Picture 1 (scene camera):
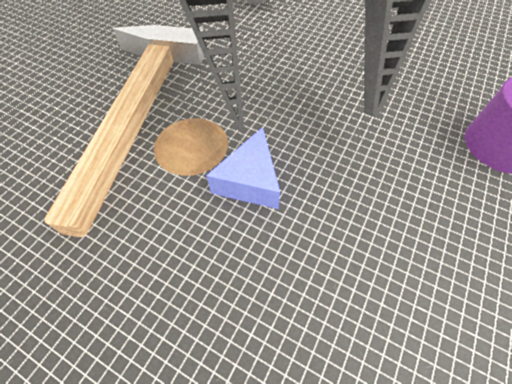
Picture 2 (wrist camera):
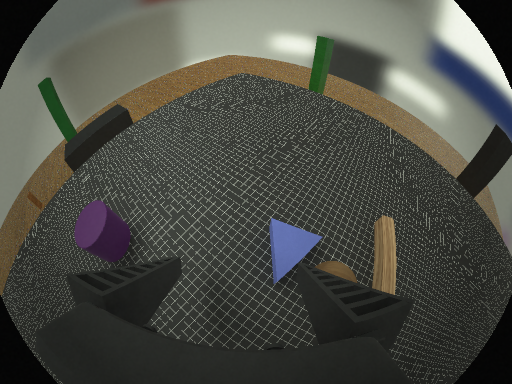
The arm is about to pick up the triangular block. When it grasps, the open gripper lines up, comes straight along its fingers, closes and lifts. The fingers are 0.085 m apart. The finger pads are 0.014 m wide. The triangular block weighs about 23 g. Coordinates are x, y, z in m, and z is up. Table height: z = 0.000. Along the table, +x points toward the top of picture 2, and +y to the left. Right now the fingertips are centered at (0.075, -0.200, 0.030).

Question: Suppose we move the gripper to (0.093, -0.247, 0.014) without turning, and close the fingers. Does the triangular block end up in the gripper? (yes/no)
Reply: yes

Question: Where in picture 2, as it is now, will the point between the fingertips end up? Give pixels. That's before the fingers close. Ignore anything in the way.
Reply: (296, 252)

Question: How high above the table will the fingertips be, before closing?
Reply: 0.014 m
